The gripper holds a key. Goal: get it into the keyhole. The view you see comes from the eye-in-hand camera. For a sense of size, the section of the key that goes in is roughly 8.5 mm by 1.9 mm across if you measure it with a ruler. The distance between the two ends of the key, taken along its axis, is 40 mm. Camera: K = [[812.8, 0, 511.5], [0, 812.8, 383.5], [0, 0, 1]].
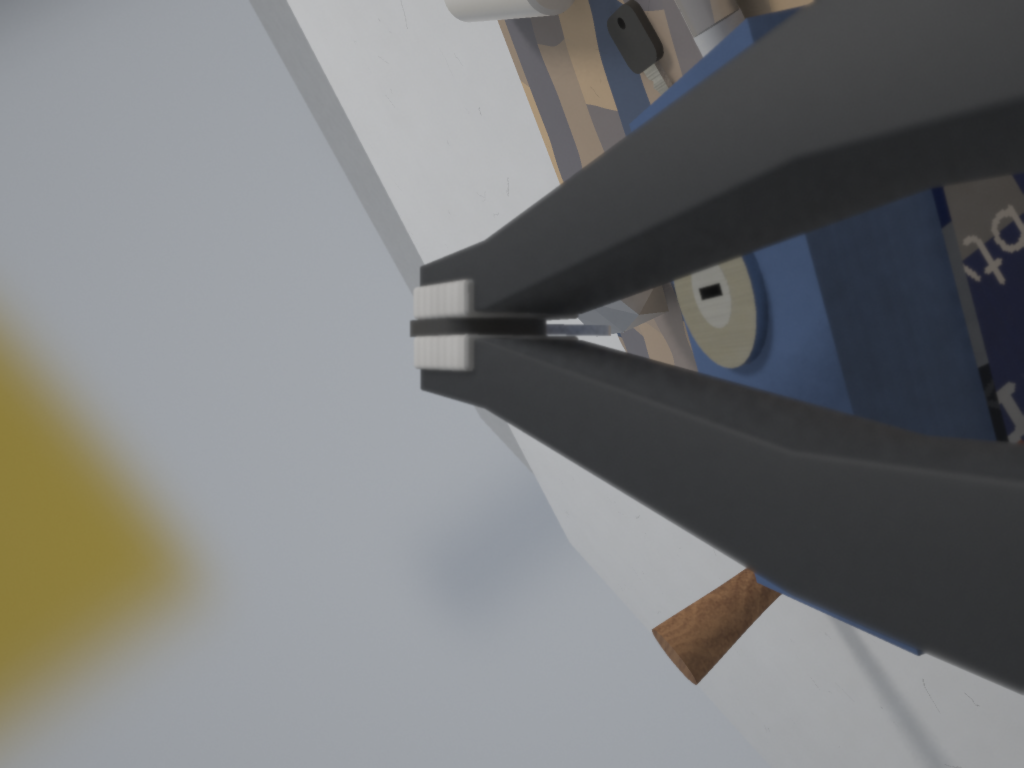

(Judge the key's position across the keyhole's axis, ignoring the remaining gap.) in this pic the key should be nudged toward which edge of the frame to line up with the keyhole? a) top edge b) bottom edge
a

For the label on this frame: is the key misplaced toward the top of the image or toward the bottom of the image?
Bottom
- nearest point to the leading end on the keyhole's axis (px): (619, 318)
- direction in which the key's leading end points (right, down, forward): [0.85, -0.02, 0.53]
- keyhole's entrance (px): (710, 291)
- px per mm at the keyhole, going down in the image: 5.2
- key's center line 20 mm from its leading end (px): (521, 329)

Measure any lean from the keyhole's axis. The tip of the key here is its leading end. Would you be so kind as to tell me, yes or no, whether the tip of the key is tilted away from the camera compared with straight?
Yes

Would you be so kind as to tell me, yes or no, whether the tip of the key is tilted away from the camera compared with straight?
Yes
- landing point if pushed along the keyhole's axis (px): (693, 305)

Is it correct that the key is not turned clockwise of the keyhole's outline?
No

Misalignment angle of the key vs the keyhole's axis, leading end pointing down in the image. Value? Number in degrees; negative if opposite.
14

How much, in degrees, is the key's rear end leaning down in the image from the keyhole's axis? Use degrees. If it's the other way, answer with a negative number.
-14
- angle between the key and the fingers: 90°
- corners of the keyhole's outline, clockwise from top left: (698, 288), (719, 282), (723, 295), (702, 300)

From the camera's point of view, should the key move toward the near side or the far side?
Toward the near side.

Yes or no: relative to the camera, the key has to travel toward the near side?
Yes
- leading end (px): (606, 331)
